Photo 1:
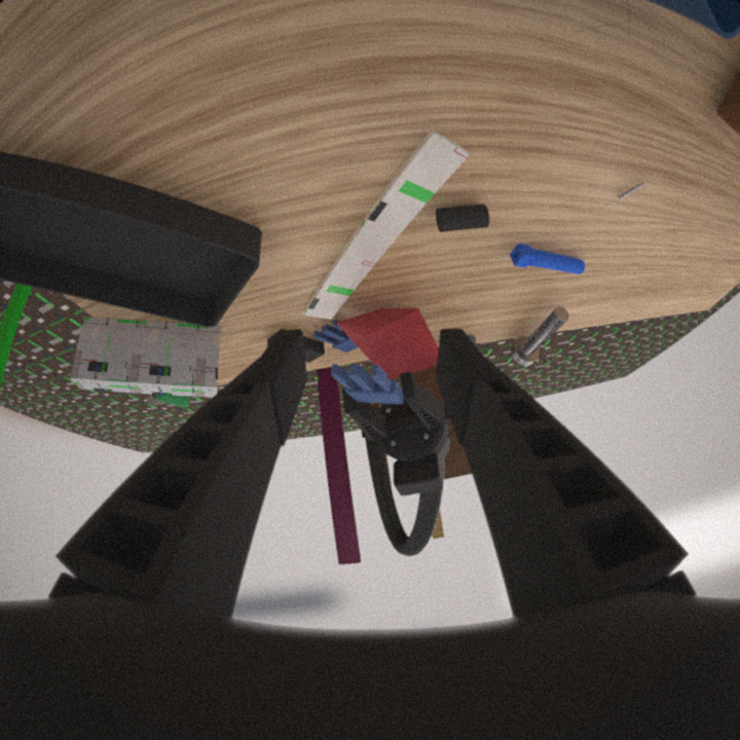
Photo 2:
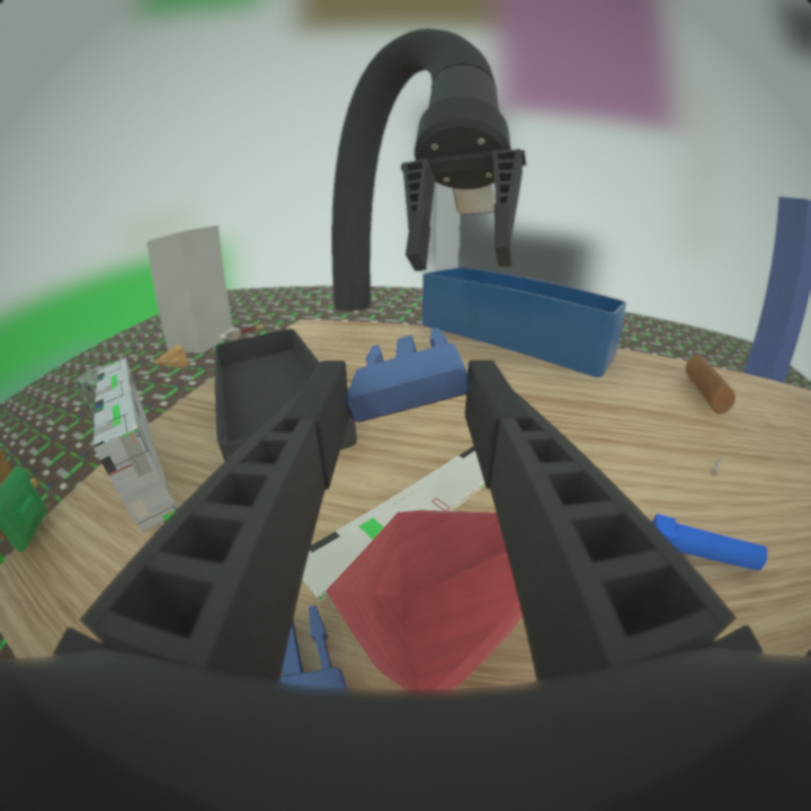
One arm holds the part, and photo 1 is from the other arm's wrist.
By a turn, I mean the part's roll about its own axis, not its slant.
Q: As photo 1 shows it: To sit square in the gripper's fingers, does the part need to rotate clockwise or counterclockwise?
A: Counterclockwise
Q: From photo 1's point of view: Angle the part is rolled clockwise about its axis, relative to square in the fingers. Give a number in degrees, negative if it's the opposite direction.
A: 16
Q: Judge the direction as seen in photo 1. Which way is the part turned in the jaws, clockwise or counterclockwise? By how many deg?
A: 16° clockwise
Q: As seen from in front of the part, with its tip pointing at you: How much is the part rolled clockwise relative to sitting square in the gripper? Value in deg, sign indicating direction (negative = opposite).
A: 16
